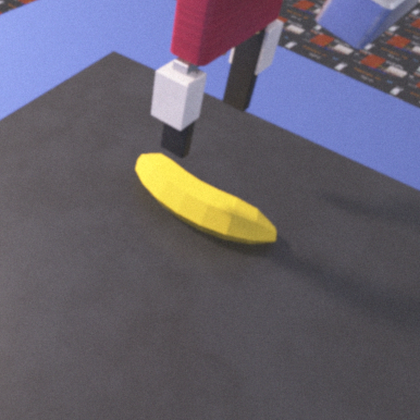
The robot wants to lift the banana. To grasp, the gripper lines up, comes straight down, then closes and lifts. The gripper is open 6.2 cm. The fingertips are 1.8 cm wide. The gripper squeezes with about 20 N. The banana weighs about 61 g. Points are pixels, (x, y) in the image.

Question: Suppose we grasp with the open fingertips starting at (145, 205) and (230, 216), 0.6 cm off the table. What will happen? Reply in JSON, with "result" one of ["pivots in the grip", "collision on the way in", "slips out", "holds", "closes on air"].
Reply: {"result": "collision on the way in"}
